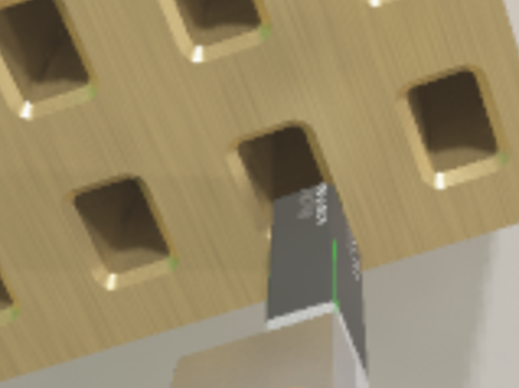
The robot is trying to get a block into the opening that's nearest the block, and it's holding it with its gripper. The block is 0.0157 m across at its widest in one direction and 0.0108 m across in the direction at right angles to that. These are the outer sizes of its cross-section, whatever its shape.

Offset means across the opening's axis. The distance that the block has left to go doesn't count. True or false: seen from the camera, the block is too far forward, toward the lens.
False
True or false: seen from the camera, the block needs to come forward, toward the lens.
True
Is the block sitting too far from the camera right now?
Yes
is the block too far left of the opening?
no
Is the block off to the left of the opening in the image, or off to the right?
It's off to the right.
